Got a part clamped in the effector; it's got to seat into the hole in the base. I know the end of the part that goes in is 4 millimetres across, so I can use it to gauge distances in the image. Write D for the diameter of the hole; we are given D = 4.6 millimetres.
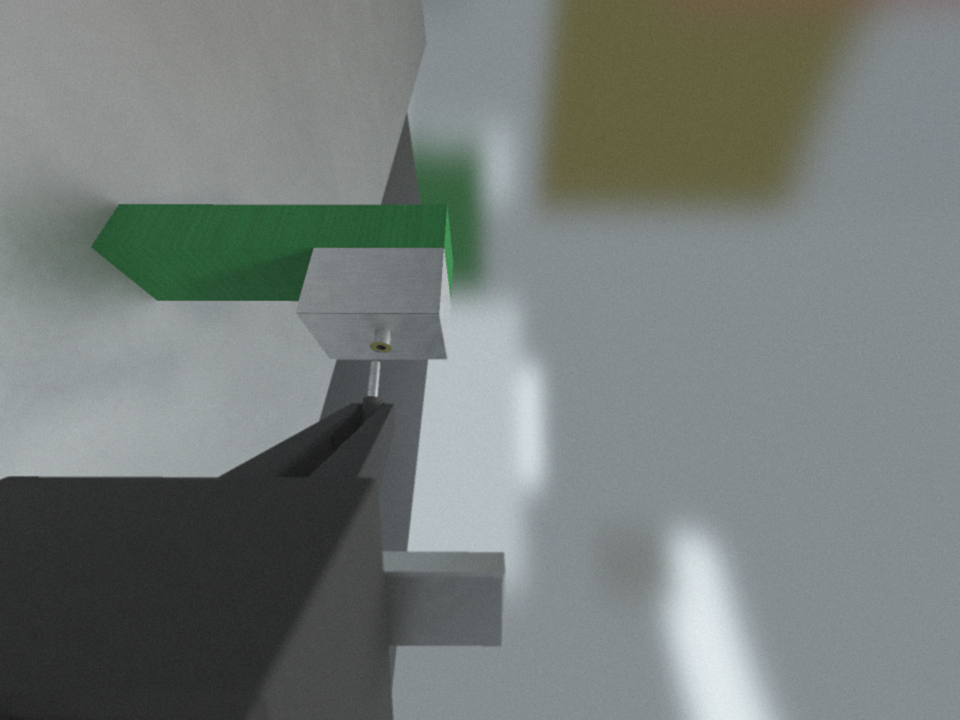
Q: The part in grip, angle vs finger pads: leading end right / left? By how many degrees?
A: Left, 3 degrees
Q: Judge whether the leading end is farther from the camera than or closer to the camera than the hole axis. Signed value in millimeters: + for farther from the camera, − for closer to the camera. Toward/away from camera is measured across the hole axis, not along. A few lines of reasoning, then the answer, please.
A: Leading end at (375, 362), hole at (380, 347)
Gap along the axis ≈ 6.1 mm
Pushed straight in, it lands at (377, 350)
Its miss has a component of 3.3 px farther from the camera
Scale that way ≈ 1.06 px/mm
Offset = 3.3 / 1.06 = 3.1 mm
=> 3.1
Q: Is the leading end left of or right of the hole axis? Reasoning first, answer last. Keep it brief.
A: Leading end at (375, 362), hole at (380, 347)
Gap along the axis ≈ 6.1 mm
Pushed straight in, it lands at (377, 350)
Its miss has a component of 2.9 px left
Scale that way ≈ 2.29 px/mm
Offset = 2.9 / 2.29 = 1.3 mm
=> Left
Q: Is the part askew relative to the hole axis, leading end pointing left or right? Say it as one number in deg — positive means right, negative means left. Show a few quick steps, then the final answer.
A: Leading end at (375, 362)
20 mm back along its center line: (371, 403)
If it were straight, that would be at (369, 403)
The difference has a component of 2.6 px right
At about 2.44 px/mm, that's 2.6 / 2.44 = 1.1 mm
Its rear end leans asin(1.1 / 20) = 3° that way, so its leading end points left
=> -3
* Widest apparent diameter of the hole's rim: 11 px
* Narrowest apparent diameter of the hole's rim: 5 px
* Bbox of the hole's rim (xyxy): [375, 344, 386, 350]
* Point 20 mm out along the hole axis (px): (374, 388)
